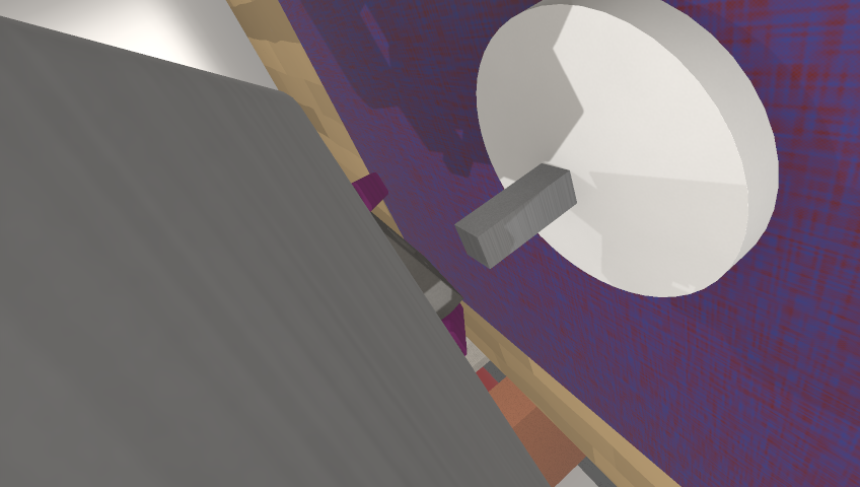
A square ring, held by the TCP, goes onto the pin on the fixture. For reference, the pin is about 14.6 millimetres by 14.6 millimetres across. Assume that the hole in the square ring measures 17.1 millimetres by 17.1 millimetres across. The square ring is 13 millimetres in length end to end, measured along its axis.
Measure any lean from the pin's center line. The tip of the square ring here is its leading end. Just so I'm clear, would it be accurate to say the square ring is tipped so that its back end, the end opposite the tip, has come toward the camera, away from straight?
No

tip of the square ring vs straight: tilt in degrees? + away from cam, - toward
-15°

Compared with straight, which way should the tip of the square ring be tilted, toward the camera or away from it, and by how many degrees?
Away from the camera, 15°

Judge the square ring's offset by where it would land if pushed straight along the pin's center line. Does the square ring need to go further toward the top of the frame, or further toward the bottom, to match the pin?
Further toward the bottom

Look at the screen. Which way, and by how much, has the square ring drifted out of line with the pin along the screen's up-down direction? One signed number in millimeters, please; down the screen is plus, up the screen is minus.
-13.7 mm

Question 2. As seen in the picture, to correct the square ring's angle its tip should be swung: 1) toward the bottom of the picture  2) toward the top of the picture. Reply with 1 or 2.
1

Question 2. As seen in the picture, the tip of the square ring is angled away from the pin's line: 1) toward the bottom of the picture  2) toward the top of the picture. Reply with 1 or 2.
2

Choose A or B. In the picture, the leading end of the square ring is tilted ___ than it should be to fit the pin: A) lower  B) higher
B

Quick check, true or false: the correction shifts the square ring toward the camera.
True

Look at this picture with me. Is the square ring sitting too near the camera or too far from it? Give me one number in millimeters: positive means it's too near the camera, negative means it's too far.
-10.1 mm

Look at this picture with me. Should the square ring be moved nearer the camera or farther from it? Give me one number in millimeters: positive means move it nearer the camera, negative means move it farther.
+10.1 mm
